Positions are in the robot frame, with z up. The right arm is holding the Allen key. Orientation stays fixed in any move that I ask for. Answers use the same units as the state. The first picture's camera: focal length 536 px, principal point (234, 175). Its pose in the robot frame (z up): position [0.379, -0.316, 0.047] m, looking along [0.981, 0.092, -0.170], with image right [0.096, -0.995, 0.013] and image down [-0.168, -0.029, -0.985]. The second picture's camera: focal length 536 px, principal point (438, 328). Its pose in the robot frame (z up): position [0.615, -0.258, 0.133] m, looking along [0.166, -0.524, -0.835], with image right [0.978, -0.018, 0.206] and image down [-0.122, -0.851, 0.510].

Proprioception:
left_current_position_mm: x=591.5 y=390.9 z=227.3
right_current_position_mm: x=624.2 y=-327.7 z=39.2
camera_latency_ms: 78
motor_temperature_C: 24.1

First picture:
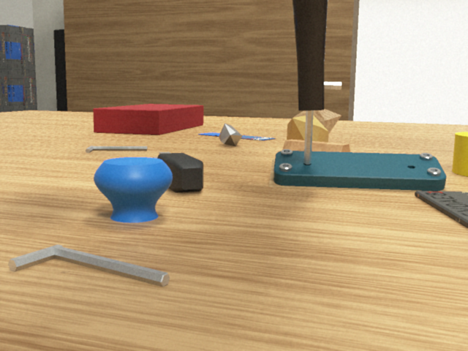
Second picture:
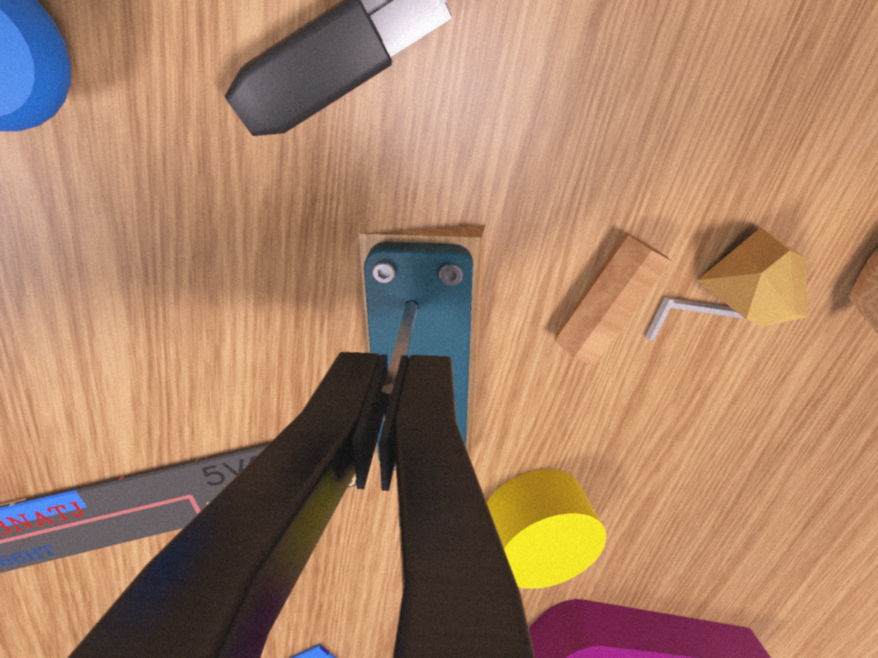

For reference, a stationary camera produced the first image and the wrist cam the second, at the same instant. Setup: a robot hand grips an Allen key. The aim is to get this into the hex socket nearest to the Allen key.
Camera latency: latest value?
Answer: 78 ms

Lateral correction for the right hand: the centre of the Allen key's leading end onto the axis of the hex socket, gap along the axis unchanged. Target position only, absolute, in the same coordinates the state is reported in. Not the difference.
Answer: x=624.2 y=-327.6 z=39.2

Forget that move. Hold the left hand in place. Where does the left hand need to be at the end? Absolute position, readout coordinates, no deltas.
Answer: x=591.5 y=390.9 z=227.3
